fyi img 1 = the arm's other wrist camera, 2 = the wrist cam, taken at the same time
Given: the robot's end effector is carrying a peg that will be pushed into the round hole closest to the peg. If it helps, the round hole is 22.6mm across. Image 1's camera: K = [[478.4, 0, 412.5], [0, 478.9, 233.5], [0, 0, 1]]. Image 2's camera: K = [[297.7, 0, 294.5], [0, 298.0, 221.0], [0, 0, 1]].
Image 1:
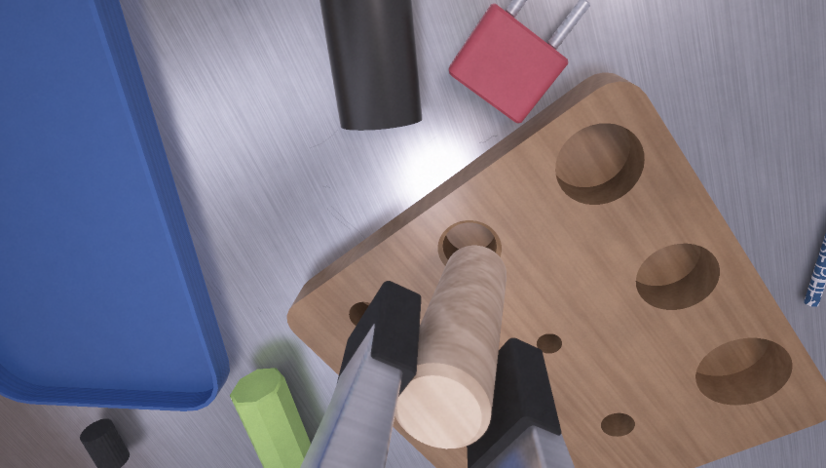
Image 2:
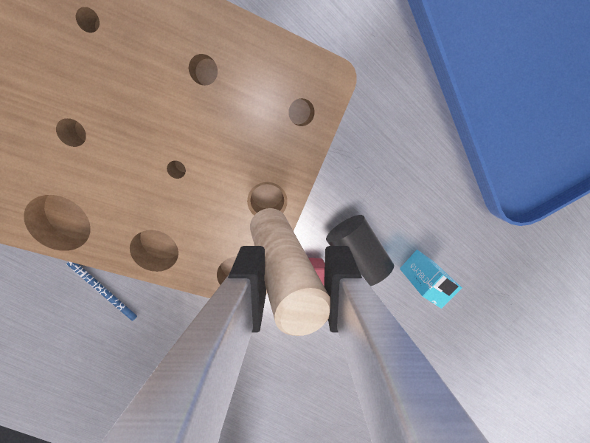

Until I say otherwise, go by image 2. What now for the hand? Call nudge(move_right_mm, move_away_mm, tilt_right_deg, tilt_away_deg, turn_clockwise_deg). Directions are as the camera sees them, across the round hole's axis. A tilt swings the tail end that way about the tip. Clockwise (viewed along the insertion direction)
nudge(0.0, -5.6, -9, -4, 0)
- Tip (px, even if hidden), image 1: (476, 272)
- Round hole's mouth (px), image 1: (469, 249)
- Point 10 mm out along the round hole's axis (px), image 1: (469, 261)
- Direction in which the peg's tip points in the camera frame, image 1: [0.23, -0.31, 0.92]
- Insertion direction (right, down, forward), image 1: [0.12, -0.44, 0.89]
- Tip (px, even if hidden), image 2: (268, 224)
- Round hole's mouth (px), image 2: (267, 201)
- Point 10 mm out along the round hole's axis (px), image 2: (267, 206)
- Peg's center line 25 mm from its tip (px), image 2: (276, 245)
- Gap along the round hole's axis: 27 mm
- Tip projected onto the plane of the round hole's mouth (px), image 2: (267, 209)
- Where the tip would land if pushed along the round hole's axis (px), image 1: (476, 239)
